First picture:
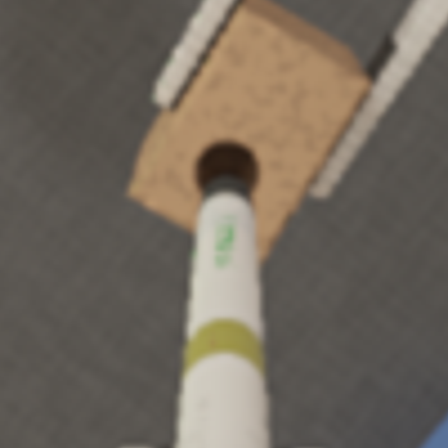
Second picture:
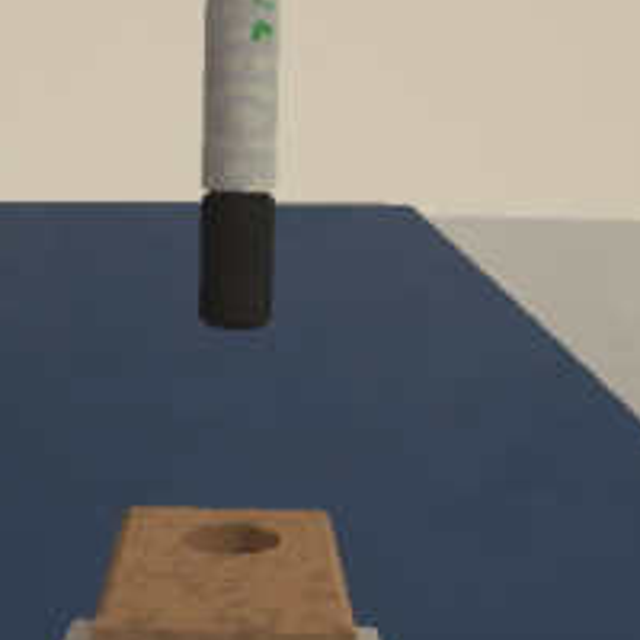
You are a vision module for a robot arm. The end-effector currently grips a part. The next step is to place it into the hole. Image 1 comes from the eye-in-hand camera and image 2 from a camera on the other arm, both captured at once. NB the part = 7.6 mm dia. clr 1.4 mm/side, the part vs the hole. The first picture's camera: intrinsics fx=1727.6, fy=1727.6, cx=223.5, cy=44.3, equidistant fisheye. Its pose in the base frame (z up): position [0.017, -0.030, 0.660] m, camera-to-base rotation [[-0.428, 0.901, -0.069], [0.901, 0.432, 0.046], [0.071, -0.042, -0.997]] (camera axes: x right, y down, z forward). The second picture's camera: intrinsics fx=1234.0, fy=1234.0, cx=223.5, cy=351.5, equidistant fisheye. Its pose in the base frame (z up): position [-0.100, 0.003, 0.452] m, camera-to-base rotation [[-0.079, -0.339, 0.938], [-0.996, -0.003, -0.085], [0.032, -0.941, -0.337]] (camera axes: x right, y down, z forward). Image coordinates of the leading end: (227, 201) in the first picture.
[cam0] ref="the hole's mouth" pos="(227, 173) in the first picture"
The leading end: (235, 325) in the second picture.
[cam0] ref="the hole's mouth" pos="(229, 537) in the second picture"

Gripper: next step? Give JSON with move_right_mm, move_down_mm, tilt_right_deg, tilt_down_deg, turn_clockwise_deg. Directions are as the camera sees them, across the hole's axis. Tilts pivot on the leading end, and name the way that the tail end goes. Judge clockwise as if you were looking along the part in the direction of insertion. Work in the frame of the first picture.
{"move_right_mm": 0.0, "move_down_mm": 0.0, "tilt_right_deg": 0, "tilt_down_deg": 0, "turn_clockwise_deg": 0}
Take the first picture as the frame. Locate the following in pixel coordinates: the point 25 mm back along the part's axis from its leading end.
(226, 239)
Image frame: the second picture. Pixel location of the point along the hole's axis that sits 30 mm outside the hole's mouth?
(236, 259)
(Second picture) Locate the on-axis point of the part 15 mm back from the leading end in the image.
(238, 180)
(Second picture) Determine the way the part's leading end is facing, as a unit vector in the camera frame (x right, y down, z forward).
[-0.02, 0.98, 0.18]
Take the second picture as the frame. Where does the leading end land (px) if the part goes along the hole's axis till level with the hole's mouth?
(229, 537)
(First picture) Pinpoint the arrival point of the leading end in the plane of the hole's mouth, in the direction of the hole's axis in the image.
(227, 173)
